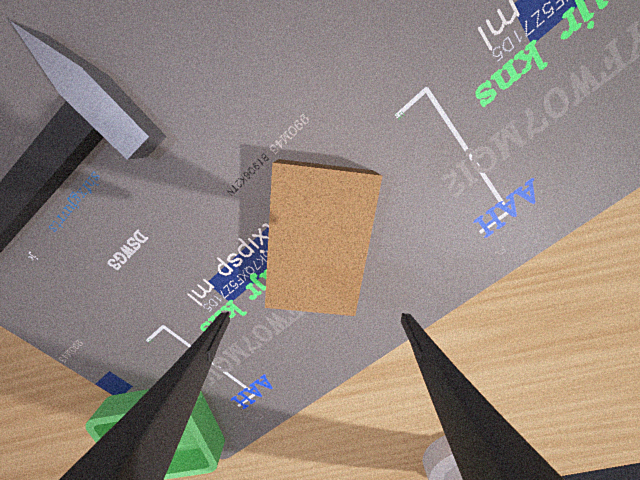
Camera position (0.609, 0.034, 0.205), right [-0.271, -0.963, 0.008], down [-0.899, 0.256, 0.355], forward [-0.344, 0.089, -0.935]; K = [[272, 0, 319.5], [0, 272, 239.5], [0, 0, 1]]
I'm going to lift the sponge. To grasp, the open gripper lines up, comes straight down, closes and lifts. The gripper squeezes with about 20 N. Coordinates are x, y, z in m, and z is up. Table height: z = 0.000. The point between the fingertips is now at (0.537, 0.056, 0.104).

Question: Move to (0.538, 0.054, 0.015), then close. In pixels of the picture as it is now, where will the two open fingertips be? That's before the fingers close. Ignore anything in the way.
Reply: (267, 241) and (368, 242)

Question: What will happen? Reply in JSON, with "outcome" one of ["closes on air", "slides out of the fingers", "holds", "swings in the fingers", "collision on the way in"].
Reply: {"outcome": "holds"}

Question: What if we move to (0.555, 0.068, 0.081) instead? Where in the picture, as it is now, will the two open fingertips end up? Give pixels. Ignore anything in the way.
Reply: (207, 265) and (358, 266)

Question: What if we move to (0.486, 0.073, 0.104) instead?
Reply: (237, 403) and (385, 404)

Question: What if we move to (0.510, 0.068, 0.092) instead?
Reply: (234, 348) and (379, 349)

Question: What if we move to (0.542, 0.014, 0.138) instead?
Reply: (318, 341) and (564, 342)

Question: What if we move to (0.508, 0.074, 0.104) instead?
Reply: (217, 373) and (373, 373)

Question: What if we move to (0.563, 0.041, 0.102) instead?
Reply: (241, 254) and (425, 256)

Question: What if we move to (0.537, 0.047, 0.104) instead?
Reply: (247, 311) and (419, 312)

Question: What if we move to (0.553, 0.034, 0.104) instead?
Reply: (262, 273) and (444, 274)
